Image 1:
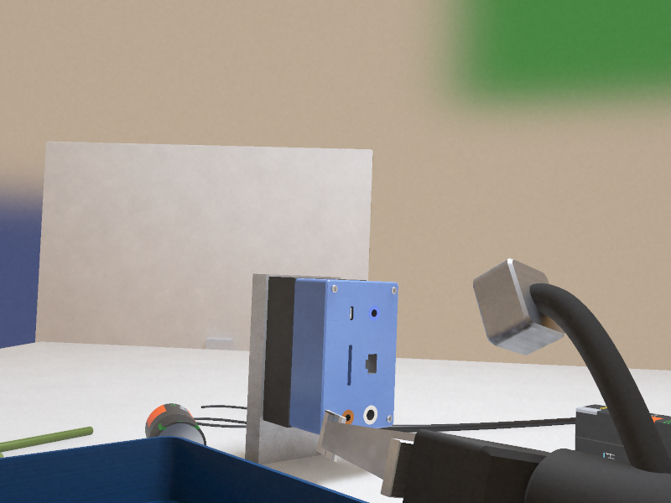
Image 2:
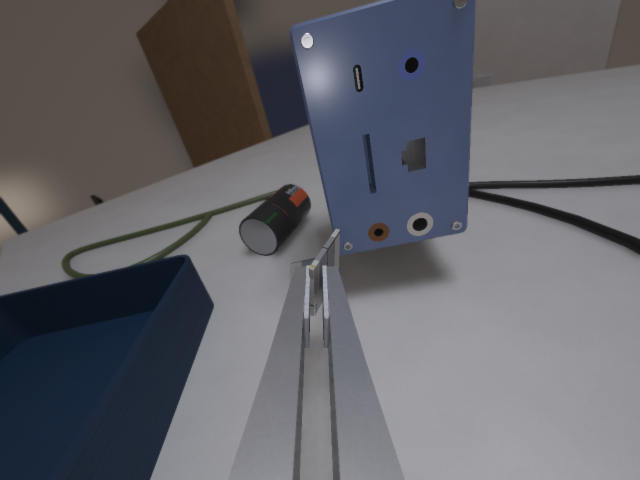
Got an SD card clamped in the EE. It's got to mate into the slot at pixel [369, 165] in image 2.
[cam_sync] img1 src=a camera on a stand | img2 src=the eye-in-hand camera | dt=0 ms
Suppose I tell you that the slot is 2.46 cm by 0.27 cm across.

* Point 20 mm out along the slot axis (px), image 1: [372, 369]
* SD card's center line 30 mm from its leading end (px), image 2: [313, 290]
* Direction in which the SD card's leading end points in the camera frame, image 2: [0.37, -0.49, 0.79]
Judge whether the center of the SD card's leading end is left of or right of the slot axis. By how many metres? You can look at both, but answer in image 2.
Left, 0.0231 m
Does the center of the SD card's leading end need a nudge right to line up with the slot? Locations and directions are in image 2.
Yes
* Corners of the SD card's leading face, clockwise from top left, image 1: [325, 409], [328, 410], [319, 451], [316, 450]
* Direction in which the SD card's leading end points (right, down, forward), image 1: [-0.32, 0.07, 0.95]
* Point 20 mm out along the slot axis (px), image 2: [379, 180]
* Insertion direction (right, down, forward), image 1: [-0.64, 0.01, 0.77]
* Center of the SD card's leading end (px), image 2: [337, 251]
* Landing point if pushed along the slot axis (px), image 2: [337, 250]
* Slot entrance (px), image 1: [349, 365]
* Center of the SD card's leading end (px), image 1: [322, 430]
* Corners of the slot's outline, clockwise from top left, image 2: [362, 135], [369, 133], [376, 192], [370, 194]
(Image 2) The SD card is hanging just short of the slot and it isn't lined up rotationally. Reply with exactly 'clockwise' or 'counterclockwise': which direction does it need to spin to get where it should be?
counterclockwise
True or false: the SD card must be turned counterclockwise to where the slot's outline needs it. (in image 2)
True
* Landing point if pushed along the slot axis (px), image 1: [321, 429]
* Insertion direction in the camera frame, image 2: [0.00, -0.49, 0.87]
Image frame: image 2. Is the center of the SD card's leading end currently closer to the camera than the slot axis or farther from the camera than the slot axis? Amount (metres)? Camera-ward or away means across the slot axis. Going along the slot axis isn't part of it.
Farther, 0.0352 m
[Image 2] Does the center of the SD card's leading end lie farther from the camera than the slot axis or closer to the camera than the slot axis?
Farther
